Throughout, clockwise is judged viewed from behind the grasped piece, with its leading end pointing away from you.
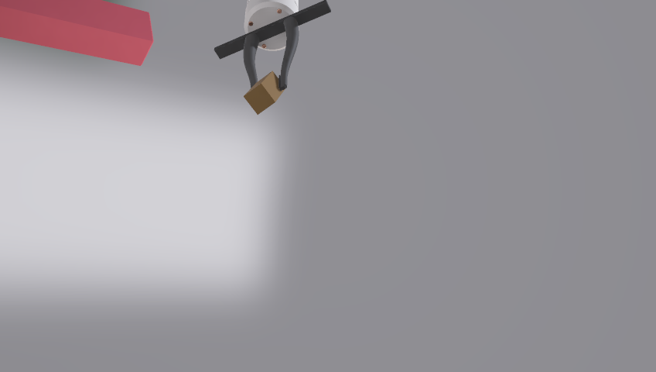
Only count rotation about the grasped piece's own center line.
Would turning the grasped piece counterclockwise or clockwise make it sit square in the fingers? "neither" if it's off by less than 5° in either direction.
counterclockwise
